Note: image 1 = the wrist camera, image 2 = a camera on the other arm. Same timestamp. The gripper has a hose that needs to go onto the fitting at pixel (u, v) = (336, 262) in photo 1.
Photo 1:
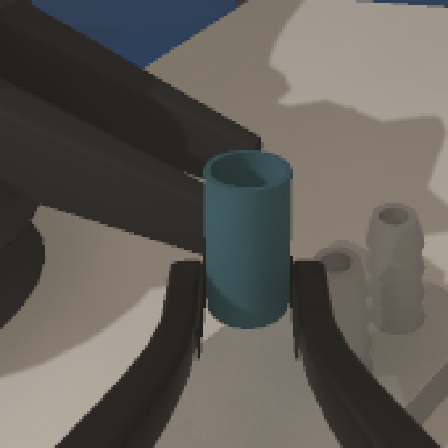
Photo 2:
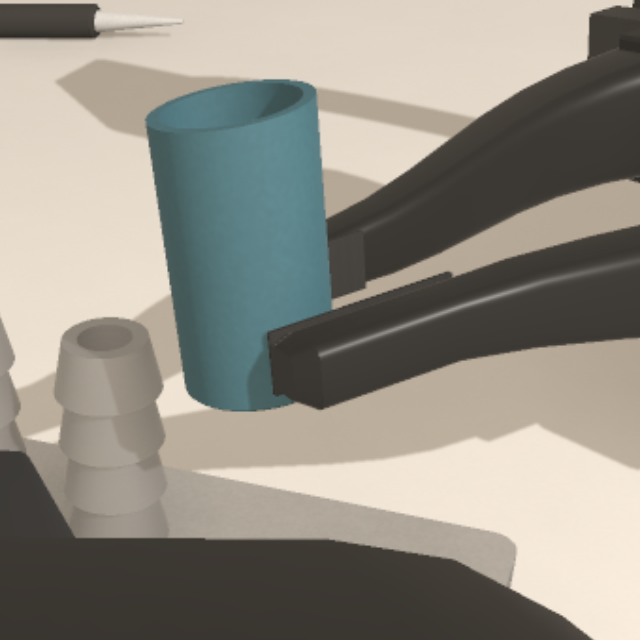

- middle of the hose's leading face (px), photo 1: (247, 302)
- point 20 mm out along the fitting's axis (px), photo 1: (331, 183)
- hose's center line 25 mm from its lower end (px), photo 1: (247, 191)
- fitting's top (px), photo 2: (104, 337)
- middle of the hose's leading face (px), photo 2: (259, 376)
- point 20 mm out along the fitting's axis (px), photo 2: (93, 177)
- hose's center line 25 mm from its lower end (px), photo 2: (234, 151)
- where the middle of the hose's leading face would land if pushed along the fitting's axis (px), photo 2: (259, 385)
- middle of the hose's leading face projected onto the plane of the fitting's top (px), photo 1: (248, 306)
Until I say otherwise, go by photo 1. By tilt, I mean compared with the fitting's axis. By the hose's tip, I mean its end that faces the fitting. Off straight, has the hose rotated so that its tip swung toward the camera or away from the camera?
Toward the camera
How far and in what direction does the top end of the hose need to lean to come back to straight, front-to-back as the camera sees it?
5° toward the camera
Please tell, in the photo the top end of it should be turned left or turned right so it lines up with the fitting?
left
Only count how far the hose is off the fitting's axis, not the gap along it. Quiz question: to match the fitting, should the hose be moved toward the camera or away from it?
Away from it
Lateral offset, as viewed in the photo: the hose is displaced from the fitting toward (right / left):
Left
